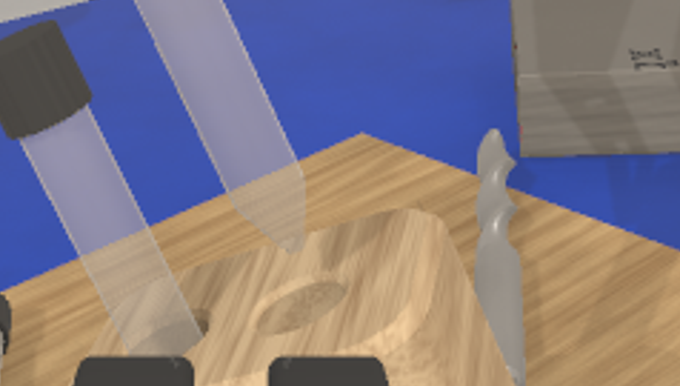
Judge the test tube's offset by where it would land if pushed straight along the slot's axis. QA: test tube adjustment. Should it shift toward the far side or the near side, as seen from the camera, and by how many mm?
Near side, 1.5 mm
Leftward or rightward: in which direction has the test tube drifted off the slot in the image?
Rightward
